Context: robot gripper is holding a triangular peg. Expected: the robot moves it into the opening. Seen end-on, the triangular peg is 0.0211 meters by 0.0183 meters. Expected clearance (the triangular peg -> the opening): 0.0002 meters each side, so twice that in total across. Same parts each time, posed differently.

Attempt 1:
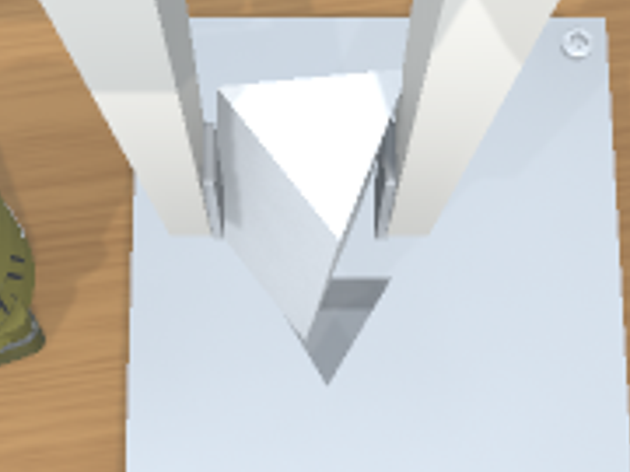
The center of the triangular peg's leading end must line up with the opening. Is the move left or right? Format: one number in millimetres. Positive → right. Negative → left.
5.5
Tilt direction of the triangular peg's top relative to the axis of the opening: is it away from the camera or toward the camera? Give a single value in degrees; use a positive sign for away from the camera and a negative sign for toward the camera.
-3
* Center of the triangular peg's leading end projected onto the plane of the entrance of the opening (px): [294, 314]
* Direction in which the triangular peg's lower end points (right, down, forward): [-0.08, 0.12, 0.99]

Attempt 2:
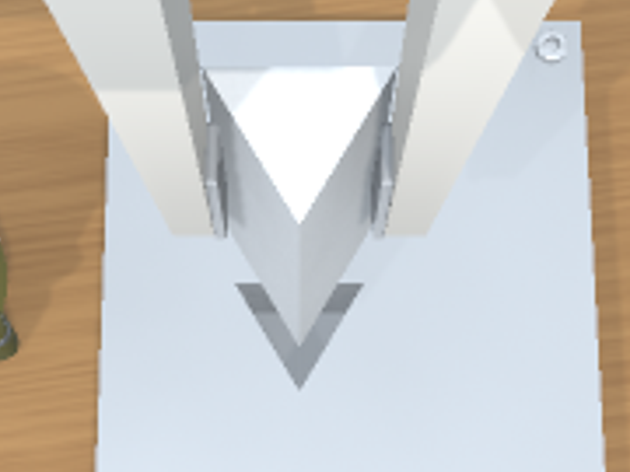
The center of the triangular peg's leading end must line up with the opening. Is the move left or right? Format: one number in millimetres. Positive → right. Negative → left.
0.0
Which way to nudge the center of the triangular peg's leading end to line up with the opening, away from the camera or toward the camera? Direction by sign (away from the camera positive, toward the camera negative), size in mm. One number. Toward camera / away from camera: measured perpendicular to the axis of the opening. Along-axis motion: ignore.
0.0
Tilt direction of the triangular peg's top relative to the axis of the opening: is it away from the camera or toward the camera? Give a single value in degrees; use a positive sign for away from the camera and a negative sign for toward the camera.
0
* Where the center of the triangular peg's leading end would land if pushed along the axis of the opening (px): [299, 318]
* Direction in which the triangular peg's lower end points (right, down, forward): [0.00, 0.18, 0.98]

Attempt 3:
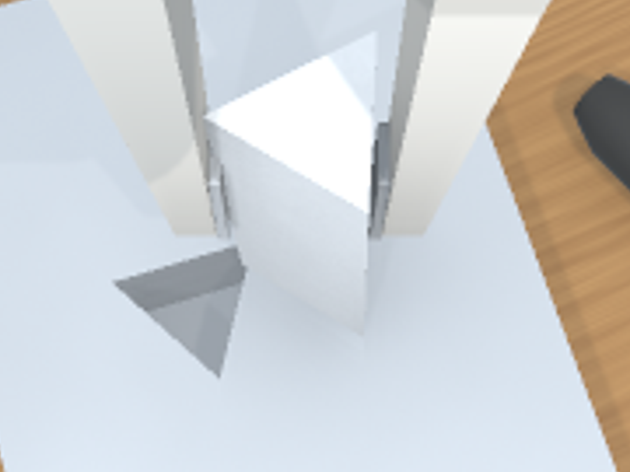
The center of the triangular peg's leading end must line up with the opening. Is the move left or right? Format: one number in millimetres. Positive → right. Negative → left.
-19.5
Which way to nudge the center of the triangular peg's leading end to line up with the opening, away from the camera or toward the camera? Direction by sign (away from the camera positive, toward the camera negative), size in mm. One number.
-2.2
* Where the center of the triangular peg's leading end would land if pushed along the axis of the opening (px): [324, 269]
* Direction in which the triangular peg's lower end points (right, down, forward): [0.05, 0.18, 0.98]

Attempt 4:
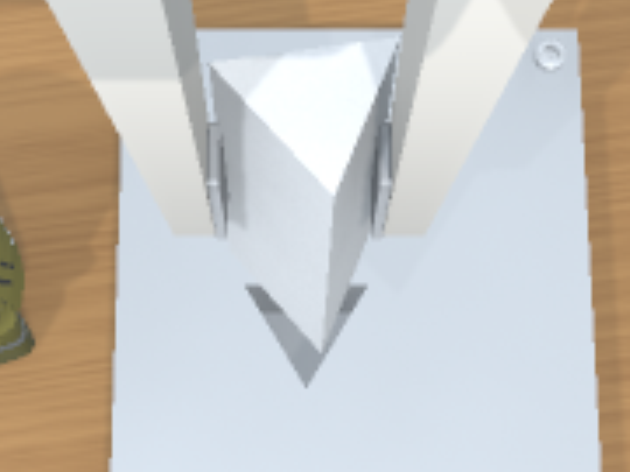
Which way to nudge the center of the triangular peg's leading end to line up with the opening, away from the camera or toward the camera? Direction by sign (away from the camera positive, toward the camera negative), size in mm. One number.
3.7
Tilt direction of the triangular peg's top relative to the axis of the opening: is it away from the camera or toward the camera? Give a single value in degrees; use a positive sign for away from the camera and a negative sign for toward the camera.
6
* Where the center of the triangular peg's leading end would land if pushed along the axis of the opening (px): [306, 339]
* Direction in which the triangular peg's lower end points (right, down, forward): [-0.01, 0.28, 0.96]

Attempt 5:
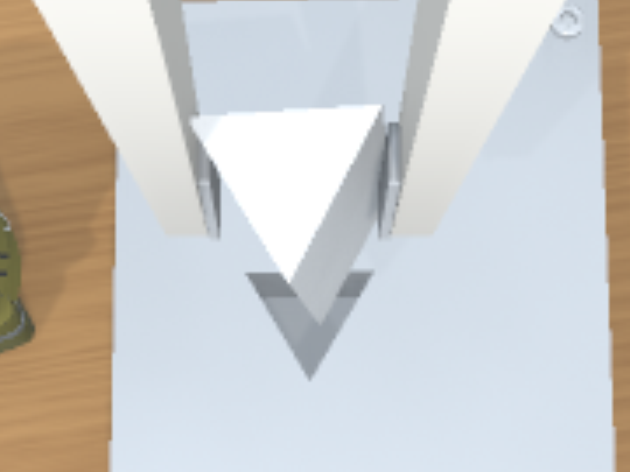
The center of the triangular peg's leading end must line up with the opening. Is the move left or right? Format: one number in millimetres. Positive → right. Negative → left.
-1.9
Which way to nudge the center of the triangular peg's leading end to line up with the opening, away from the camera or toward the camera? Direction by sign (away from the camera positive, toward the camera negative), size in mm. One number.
-3.2
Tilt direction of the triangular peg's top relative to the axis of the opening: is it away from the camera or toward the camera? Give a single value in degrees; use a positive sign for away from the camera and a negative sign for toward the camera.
-9
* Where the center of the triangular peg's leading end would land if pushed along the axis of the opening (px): [320, 288]
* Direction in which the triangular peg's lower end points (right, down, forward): [0.10, -0.04, 0.99]

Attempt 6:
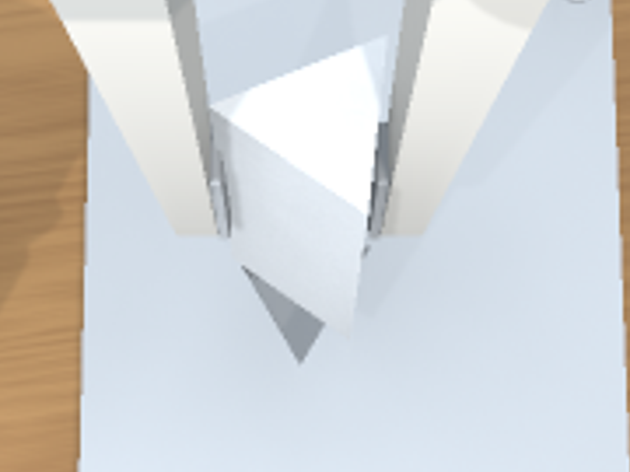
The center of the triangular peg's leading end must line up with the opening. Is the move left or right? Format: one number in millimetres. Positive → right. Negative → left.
-2.0
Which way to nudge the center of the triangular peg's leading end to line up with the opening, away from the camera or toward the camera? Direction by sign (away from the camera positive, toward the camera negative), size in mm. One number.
-0.4
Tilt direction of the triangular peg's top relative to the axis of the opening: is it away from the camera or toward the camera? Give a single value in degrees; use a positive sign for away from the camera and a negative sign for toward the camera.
3
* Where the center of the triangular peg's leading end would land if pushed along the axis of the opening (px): [313, 284]
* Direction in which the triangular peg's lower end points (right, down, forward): [0.00, 0.18, 0.98]

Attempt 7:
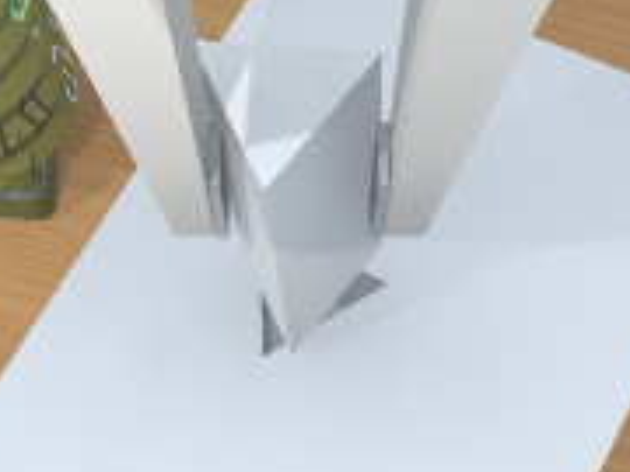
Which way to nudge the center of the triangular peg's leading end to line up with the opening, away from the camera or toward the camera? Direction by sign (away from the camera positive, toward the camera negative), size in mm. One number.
0.0
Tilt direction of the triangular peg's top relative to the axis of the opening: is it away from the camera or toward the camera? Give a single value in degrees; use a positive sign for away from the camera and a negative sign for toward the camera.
0
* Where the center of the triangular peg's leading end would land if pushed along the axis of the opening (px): [303, 287]
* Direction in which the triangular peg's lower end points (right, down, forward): [0.06, 0.30, 0.95]

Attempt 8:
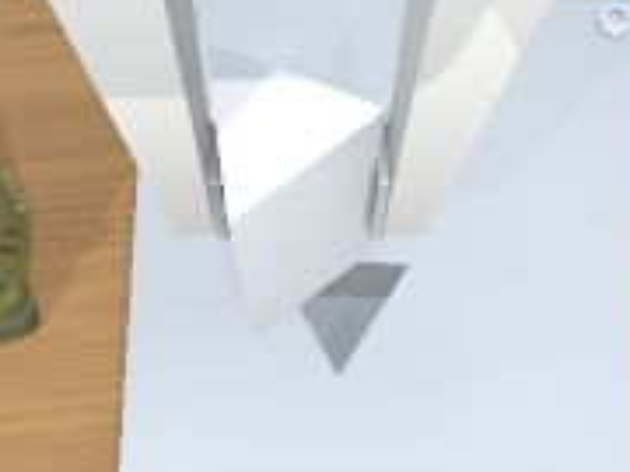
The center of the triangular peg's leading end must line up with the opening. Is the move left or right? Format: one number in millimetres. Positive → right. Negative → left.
8.2
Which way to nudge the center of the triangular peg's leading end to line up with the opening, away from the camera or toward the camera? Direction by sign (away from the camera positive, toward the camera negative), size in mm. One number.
-0.7
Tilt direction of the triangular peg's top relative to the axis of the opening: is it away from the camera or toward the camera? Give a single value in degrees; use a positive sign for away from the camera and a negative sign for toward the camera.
-2
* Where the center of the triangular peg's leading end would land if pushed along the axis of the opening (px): [288, 293]
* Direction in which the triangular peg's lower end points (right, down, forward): [0.03, 0.16, 0.99]
